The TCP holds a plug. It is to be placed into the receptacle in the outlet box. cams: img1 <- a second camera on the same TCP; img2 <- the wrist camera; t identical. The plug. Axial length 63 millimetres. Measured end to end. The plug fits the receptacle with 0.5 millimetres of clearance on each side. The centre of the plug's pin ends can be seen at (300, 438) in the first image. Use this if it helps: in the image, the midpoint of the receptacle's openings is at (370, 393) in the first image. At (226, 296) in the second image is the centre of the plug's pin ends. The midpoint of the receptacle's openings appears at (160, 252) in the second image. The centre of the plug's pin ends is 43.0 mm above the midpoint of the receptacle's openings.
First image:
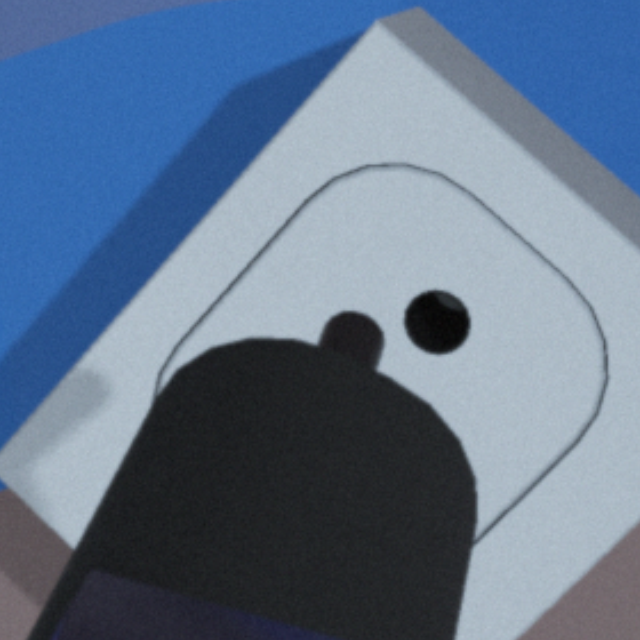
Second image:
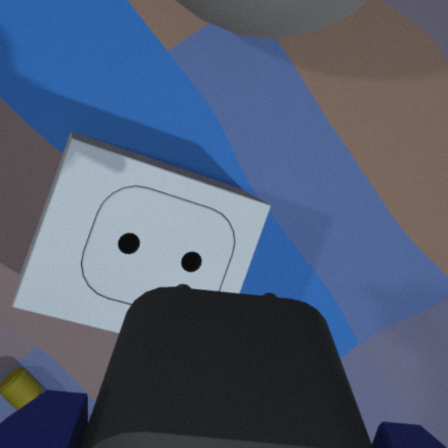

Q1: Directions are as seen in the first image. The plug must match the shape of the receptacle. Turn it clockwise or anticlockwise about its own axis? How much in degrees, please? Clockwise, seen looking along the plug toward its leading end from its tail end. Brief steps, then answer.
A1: Across its leading end, its midline runs from (273, 425) to (326, 451)
Matched to the receptacle, that would run from (277, 420) to (323, 456)
So it's rolled about 14° anticlockwise
Answer: 14 deg clockwise
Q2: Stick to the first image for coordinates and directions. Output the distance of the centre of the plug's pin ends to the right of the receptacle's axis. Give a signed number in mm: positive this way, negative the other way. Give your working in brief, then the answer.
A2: Leading end at (300, 438), receptacle at (370, 393)
Gap along the axis ≈ 43.0 mm
Pushed straight in, it lands at (390, 314)
Its miss has a component of 18.8 px to the right
Scale that way ≈ 10.64 px/mm
Offset = 18.8 / 10.64 = 1.8 mm
Answer: 1.8
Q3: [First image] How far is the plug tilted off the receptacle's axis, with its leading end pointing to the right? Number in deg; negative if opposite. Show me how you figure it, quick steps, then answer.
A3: Leading end at (300, 438)
10 mm back along its center line: (271, 516)
If it were straight, that would be at (270, 479)
The difference has a component of 0.1 px to the right
At about 14.94 px/mm, that's 0.1 / 14.94 = 0.0 mm
Its tail end leans asin(0.0 / 10) = 0° that way
Answer: 0
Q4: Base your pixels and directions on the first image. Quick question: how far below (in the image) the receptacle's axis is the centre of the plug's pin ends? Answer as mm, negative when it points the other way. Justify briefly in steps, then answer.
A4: Leading end at (300, 438), receptacle at (370, 393)
Gap along the axis ≈ 43.0 mm
Pushed straight in, it lands at (390, 314)
Its miss has a component of 80.0 px toward the top of the picture
Scale that way ≈ 10.37 px/mm
Offset = 80.0 / 10.37 = 7.7 mm
Answer: -7.7
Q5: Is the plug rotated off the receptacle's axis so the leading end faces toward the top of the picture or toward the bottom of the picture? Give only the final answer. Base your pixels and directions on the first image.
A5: up
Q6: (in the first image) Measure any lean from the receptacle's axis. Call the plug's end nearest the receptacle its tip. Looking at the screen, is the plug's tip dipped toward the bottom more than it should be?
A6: No
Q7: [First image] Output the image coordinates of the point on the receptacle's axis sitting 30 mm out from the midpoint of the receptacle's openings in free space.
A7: (309, 486)
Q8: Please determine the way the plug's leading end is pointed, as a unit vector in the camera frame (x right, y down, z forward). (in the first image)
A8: [0.30, -0.37, 0.88]
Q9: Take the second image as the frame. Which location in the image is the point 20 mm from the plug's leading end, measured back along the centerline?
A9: (226, 341)
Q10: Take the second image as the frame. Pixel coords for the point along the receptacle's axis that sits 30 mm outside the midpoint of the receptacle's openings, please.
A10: (179, 285)
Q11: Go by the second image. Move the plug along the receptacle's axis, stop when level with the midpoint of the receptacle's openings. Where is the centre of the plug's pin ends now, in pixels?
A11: (187, 247)
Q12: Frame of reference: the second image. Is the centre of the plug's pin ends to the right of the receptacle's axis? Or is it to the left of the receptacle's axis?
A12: right
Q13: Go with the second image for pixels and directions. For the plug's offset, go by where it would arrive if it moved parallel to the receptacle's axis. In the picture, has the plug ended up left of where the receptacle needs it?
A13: No
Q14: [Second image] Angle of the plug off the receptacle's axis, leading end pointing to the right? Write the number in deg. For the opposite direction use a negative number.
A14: 14
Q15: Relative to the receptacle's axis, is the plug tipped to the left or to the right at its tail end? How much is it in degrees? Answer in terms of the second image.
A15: 14 deg left
